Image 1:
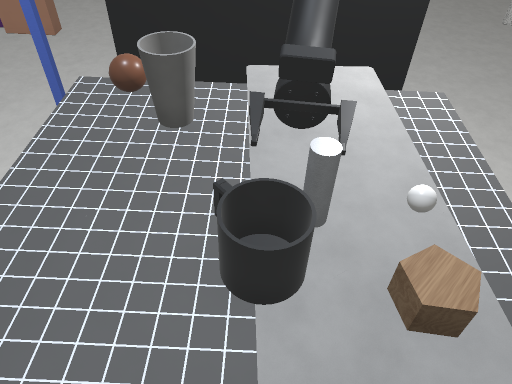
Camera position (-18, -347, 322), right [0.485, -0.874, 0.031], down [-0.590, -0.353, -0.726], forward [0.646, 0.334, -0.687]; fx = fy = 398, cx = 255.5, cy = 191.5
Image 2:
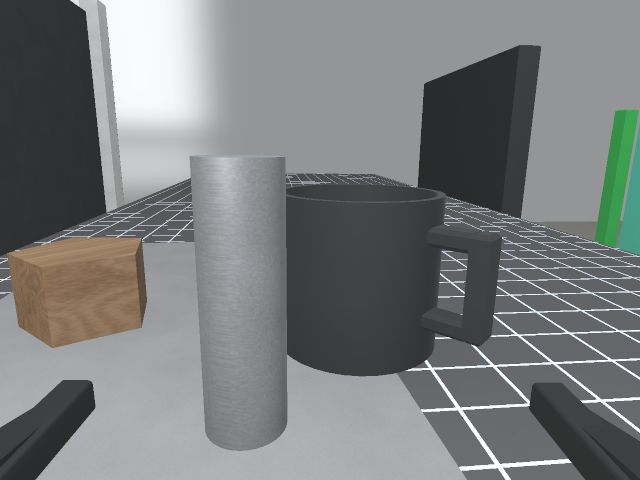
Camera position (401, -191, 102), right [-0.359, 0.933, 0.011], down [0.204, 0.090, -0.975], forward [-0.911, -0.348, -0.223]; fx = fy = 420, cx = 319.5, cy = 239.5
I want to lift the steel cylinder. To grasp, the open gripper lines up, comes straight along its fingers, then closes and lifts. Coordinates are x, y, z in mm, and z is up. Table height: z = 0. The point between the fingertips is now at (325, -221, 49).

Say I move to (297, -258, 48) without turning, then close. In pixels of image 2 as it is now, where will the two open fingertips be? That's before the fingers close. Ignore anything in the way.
(83, 322) and (387, 324)

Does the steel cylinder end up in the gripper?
No
